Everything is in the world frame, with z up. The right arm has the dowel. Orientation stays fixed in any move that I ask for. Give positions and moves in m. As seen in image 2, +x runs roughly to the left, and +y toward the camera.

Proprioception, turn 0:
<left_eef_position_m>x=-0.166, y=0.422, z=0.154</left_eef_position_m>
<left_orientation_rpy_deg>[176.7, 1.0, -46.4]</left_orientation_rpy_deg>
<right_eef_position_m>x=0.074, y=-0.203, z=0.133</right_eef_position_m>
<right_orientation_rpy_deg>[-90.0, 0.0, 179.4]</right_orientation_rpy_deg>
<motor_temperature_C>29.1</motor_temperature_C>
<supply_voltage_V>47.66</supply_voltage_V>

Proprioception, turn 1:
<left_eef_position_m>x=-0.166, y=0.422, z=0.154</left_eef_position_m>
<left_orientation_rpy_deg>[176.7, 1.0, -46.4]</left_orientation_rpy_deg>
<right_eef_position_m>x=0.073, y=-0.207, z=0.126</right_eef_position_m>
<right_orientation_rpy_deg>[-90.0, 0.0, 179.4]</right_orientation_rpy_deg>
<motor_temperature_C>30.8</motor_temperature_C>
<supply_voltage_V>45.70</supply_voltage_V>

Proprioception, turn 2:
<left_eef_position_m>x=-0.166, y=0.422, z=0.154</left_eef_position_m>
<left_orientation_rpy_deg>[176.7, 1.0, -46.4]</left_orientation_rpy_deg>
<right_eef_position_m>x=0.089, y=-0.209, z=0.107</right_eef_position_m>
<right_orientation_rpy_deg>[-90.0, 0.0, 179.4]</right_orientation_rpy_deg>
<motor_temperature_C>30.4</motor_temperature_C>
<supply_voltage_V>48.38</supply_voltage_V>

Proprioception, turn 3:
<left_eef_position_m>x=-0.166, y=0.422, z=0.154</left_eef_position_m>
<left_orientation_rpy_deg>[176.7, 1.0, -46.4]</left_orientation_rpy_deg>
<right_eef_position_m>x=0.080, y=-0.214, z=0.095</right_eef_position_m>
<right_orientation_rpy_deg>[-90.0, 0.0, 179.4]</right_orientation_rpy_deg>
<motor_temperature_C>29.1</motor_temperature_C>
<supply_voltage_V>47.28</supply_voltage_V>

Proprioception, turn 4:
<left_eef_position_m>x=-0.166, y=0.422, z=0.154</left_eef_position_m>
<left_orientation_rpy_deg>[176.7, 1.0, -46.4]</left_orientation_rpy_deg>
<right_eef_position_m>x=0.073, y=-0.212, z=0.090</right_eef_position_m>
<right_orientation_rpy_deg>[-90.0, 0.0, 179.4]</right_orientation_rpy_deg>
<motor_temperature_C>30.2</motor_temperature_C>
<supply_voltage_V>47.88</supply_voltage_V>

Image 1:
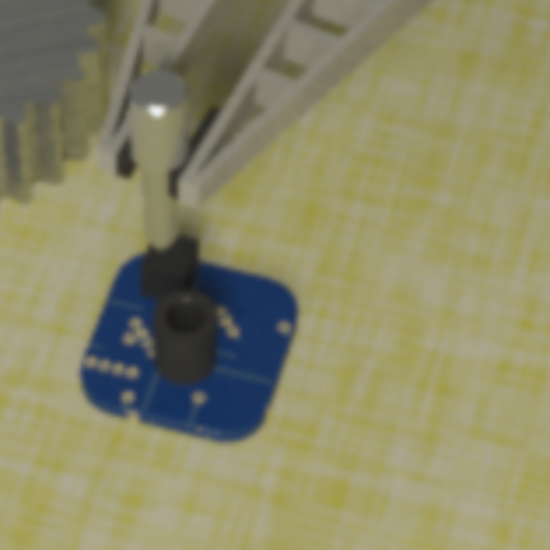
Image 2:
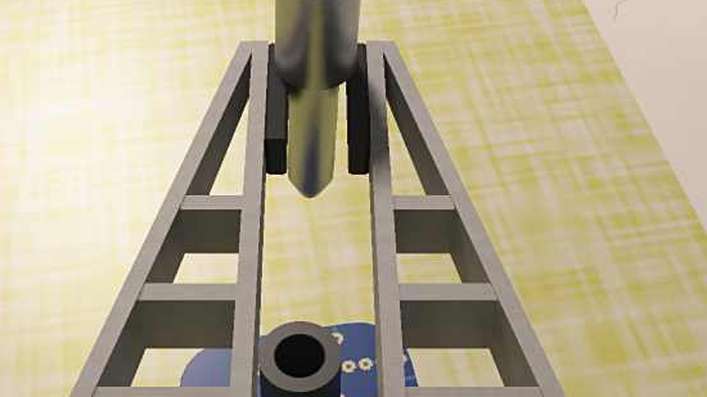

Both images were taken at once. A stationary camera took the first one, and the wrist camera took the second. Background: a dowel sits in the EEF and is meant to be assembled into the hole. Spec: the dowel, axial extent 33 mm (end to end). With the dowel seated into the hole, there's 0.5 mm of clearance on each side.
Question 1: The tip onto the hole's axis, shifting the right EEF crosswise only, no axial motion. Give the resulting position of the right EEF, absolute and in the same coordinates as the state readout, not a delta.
x=0.074, y=-0.207, z=0.090
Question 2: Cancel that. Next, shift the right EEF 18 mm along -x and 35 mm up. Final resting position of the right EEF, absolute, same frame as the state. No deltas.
x=0.055, y=-0.212, z=0.125
